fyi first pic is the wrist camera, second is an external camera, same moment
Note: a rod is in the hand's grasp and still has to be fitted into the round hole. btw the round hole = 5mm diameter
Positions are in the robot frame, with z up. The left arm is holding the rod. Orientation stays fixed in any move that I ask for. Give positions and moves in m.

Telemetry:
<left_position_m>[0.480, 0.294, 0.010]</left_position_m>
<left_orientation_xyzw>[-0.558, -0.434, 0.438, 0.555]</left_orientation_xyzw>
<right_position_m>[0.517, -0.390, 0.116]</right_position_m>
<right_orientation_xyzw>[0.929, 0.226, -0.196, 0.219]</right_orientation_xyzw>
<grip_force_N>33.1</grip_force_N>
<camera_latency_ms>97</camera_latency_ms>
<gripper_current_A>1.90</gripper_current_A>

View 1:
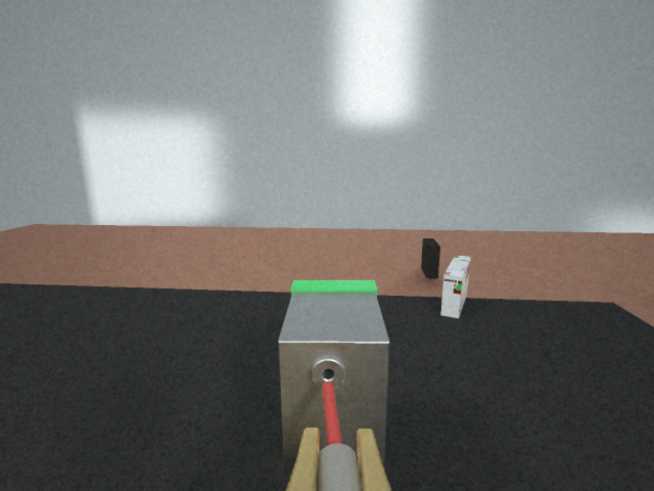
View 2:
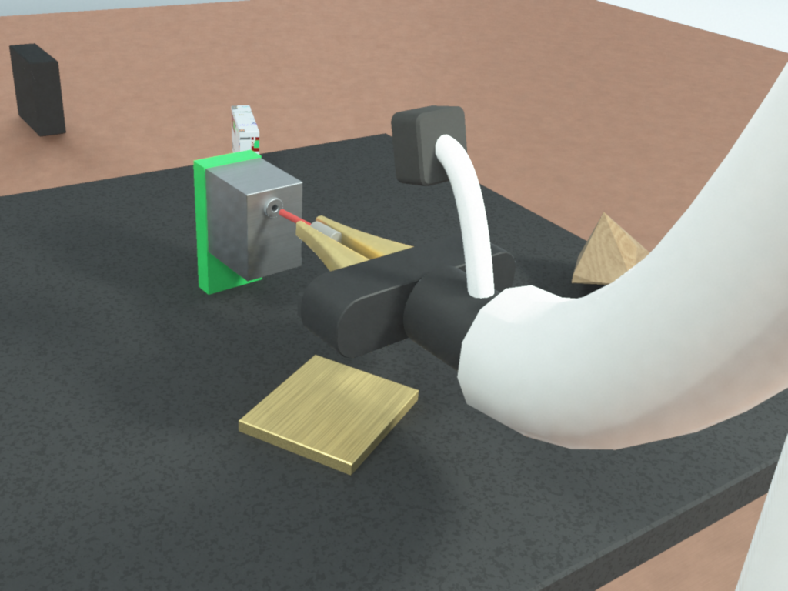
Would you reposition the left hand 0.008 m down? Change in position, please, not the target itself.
[0.000, 0.000, -0.008]
